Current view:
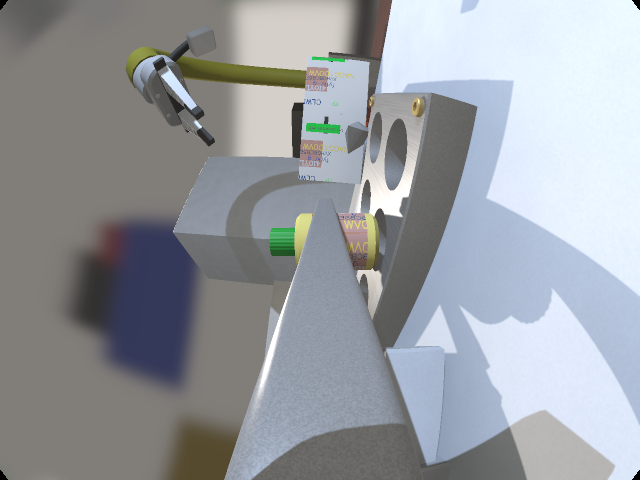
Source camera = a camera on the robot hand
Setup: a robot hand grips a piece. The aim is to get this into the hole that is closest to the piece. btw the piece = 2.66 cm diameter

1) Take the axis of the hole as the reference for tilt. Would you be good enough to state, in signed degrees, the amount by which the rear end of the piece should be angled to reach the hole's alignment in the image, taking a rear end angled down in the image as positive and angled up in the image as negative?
-4°

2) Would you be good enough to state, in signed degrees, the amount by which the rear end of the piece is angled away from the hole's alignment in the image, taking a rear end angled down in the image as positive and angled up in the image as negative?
+4°

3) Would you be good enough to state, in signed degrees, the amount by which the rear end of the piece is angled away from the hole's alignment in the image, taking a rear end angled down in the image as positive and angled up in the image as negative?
+4°

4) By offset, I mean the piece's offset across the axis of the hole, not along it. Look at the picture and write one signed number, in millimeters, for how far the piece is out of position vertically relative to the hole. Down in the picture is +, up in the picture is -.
+1.0 mm

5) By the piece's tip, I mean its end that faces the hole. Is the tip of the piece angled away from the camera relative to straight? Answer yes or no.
no

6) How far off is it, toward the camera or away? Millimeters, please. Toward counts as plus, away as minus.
+5.2 mm
